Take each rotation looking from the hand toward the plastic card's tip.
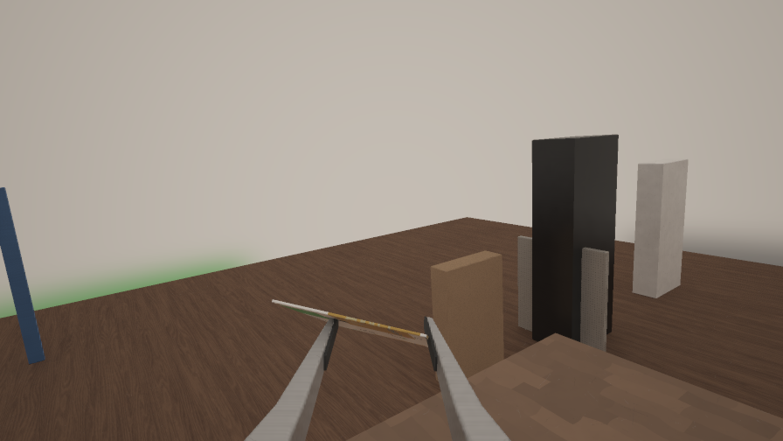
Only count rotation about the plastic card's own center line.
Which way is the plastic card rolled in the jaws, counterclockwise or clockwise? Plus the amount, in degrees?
Clockwise, 13 degrees
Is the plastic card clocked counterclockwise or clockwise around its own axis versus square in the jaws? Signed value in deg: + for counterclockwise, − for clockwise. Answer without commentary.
-13
